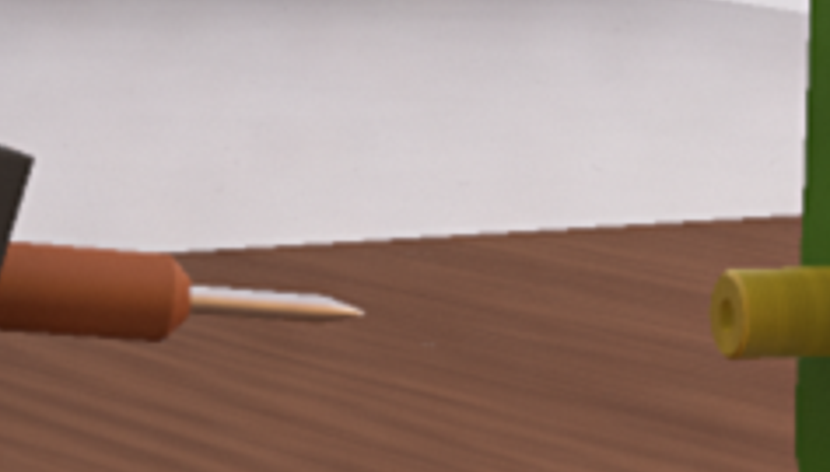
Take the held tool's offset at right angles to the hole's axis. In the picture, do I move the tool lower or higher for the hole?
Move it lower in the picture.
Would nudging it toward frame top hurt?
Yes
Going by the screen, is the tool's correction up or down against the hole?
The correction is down on the screen.
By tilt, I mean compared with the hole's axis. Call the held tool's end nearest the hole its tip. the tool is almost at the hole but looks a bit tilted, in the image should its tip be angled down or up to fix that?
its tip should be angled up.
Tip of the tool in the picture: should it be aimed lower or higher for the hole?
higher
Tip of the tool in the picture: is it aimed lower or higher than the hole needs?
lower
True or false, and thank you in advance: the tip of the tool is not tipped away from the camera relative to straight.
True
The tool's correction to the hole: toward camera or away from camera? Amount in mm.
Away from camera, 4.9 mm.
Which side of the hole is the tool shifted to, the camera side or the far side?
The camera side, 4.9 mm.
